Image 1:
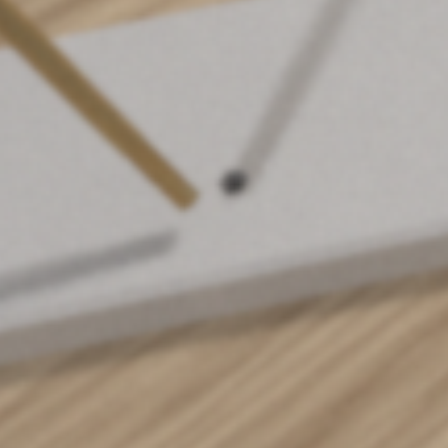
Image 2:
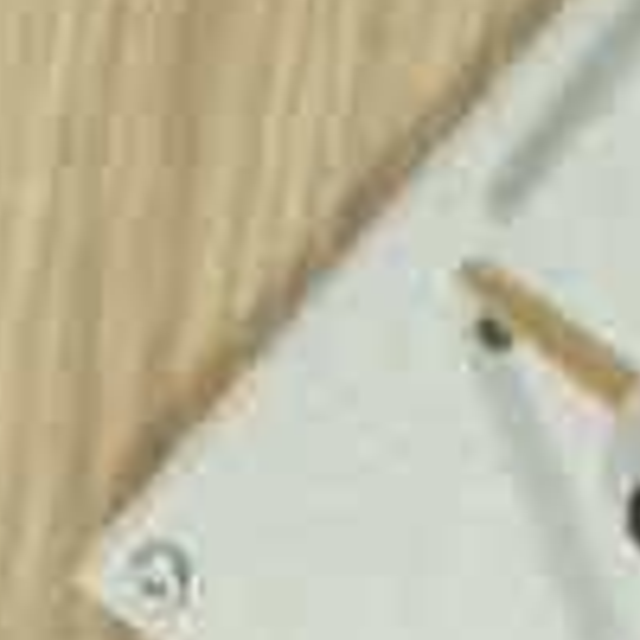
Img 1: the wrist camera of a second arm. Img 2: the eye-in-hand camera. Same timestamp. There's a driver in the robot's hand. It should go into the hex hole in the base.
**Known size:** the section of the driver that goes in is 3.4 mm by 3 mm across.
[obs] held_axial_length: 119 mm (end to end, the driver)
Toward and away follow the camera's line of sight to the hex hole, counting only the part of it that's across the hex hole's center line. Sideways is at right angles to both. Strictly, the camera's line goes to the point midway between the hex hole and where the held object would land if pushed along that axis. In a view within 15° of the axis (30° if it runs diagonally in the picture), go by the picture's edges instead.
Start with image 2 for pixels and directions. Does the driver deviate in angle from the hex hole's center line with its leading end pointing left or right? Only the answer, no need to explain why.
Left
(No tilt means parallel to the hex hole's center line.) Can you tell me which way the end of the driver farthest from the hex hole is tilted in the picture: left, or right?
Right
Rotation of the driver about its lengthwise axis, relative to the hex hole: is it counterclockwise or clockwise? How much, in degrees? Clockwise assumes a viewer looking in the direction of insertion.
Hard to tell from this view: probably between 21° clockwise and 13° counterclockwise. I'd look again from closer, or from another side.
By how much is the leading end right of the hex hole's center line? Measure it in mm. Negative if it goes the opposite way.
-4
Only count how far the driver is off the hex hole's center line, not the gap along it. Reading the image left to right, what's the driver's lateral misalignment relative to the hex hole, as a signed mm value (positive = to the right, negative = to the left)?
-4 mm
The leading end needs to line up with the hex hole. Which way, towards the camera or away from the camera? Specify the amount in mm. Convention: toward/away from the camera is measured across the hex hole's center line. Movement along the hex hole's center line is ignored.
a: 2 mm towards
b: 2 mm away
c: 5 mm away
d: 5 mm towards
c
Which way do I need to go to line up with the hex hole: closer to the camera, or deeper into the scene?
Deeper into the scene.
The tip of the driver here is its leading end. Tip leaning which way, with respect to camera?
Away from the camera.
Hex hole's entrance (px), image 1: (233, 181)
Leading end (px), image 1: (189, 201)
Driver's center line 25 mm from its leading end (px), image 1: (40, 54)
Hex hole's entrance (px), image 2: (497, 331)
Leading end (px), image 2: (474, 275)
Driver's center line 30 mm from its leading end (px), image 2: (596, 368)
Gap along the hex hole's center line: 5 mm
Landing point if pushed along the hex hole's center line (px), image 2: (485, 256)
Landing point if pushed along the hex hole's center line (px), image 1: (200, 221)
